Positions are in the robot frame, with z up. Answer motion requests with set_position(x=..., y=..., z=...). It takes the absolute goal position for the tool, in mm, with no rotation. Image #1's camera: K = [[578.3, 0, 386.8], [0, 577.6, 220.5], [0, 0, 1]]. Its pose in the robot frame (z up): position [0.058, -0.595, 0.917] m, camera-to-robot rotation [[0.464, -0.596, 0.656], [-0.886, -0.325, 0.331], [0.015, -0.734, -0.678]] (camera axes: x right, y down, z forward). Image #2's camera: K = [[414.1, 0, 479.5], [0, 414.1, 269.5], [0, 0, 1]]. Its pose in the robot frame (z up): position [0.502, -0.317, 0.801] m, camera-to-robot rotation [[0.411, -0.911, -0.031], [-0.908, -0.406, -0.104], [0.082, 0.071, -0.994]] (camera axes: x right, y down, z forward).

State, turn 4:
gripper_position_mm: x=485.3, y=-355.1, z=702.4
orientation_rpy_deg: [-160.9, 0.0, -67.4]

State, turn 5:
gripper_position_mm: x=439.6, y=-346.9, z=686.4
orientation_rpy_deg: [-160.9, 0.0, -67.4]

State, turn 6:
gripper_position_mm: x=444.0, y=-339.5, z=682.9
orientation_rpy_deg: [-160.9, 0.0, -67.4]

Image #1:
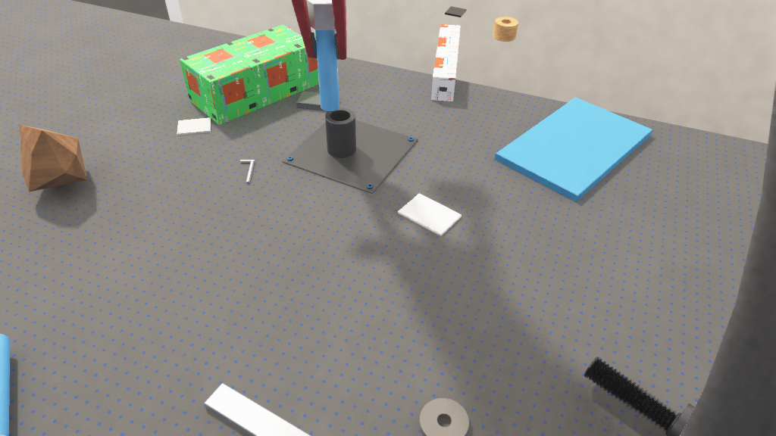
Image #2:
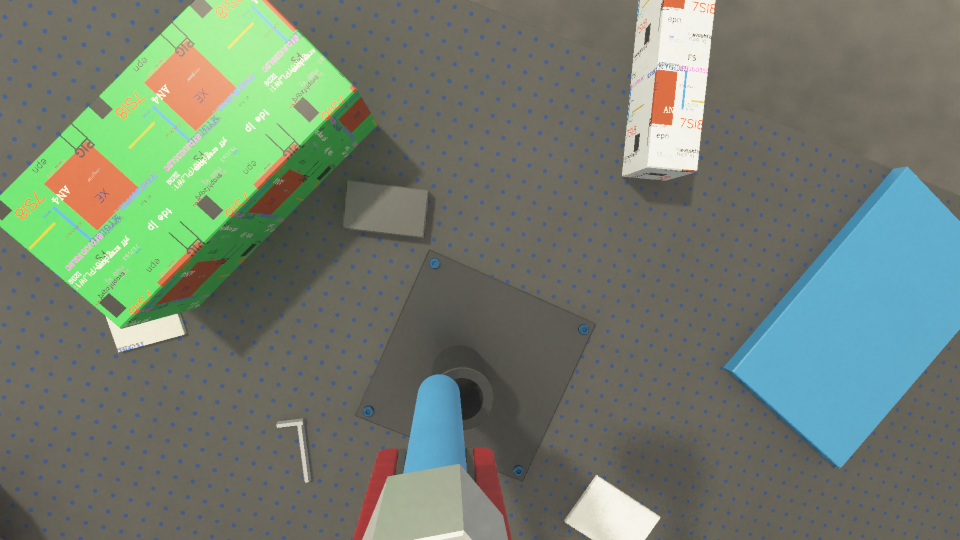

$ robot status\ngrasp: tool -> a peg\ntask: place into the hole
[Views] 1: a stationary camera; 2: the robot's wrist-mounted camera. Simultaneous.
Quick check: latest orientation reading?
[-160.9, 0.0, -67.4]
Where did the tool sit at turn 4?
x=485.3, y=-355.1, z=702.4
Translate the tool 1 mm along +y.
set_position(x=444.0, y=-338.5, z=682.9)
